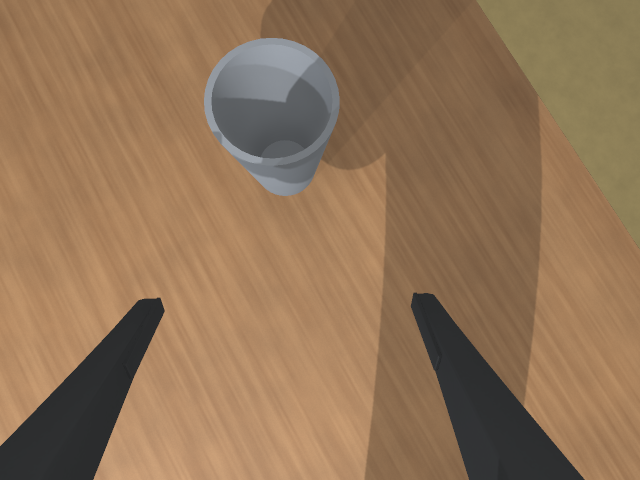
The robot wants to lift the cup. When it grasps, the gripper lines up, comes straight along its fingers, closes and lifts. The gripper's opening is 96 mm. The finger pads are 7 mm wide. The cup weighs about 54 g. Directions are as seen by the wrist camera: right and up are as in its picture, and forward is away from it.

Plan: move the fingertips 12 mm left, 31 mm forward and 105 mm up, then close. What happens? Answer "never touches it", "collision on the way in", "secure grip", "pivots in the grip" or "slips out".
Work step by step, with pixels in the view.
Open fingertips: [167, 68] and [370, 69]
Their height above the table: 98 mm
Way in: clear.
The fingers overlap it by 1 mm from their tips.
Width at the pads: 58 mm
Once gripped, the pads press on it about 5° from head-on.
Weight: about 54 g
Center of mass: [280, 141]
The pads can hold that.
Answer: secure grip
